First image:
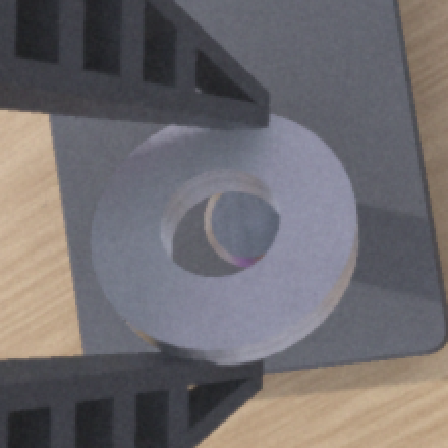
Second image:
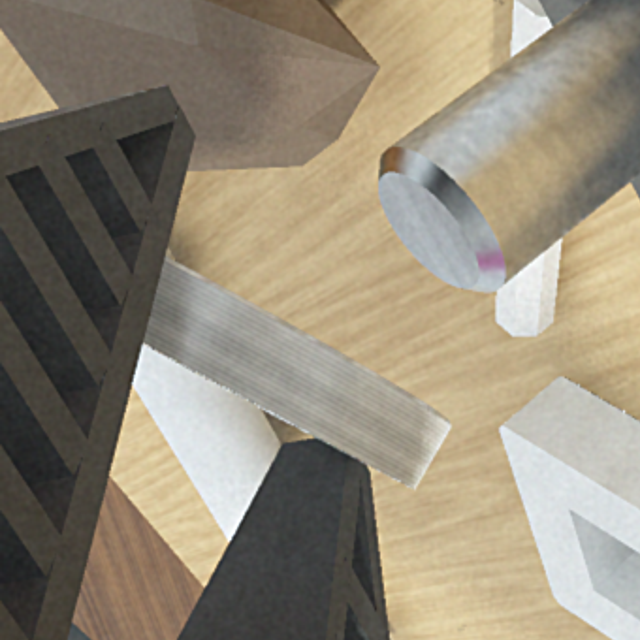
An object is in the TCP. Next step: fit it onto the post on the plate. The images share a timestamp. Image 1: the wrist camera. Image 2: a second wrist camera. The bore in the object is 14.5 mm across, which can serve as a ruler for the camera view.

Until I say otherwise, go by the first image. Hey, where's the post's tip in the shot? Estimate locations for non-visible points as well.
(247, 220)
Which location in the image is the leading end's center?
(228, 241)
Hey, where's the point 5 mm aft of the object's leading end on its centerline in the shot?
(220, 223)
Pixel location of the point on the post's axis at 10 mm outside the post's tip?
(231, 218)
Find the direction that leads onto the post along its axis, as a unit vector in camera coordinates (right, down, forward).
[0.26, 0.00, 0.97]
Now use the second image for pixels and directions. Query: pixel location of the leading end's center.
(252, 313)
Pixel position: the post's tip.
(428, 231)
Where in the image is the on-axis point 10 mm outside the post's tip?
(326, 309)
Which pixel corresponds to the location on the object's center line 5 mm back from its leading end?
(214, 375)
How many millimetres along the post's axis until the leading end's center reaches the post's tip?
14.8 mm
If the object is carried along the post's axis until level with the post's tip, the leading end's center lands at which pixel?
(407, 196)
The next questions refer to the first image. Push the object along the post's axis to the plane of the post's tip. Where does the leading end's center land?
(252, 242)
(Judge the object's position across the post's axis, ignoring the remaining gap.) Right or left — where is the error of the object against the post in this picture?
Right
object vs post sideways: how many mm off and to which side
0.7 mm, right
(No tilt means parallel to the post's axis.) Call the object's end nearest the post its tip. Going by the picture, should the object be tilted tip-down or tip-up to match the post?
tip-up
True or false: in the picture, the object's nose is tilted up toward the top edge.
False
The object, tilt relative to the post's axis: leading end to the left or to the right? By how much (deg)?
1° left
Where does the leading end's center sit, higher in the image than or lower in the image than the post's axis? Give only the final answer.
lower
